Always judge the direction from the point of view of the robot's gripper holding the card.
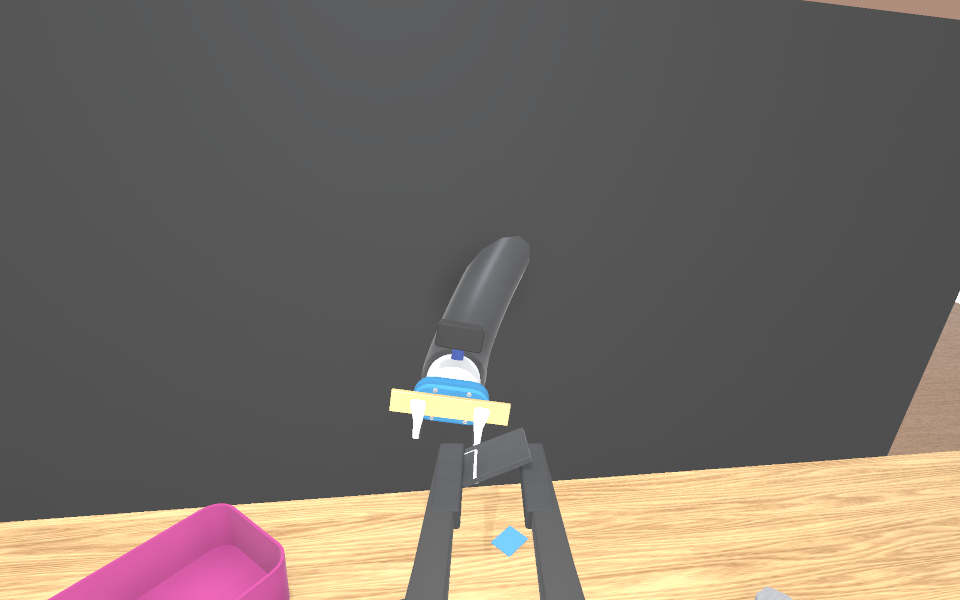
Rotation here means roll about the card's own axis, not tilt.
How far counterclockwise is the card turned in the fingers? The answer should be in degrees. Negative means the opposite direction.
+21
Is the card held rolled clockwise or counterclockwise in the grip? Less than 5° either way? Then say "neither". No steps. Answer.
Counterclockwise
